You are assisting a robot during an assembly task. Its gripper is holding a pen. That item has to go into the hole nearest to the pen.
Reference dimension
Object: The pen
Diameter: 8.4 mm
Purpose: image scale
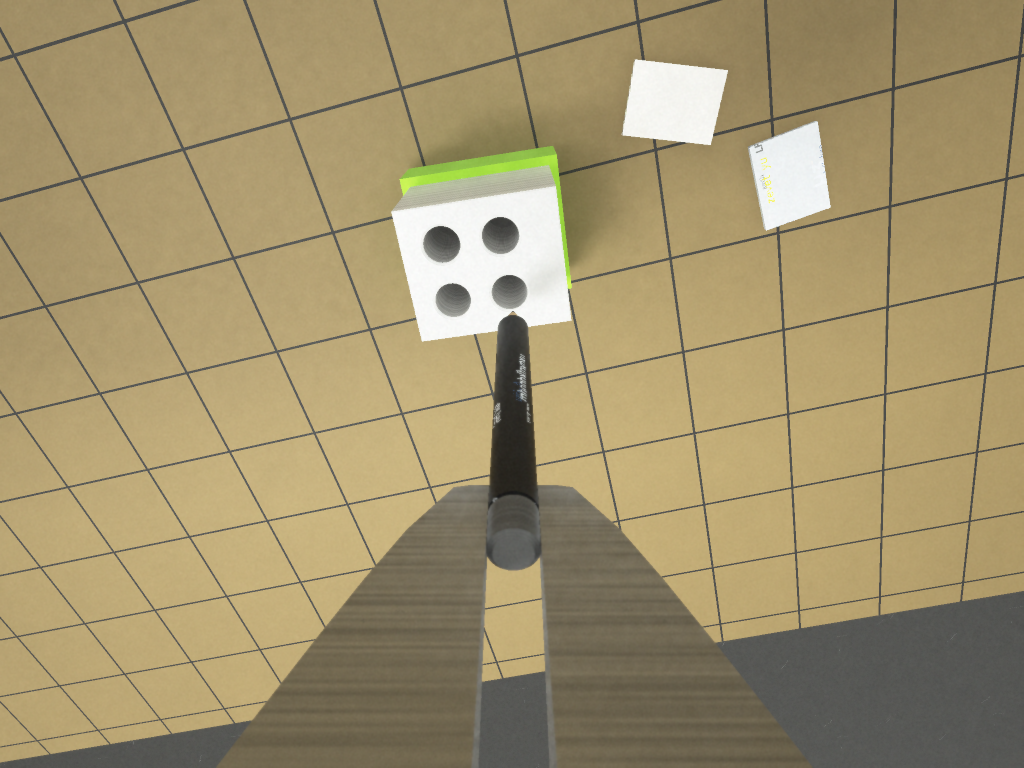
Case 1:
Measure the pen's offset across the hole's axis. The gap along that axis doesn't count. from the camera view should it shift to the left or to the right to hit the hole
to the left

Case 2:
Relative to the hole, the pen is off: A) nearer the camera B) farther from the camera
B
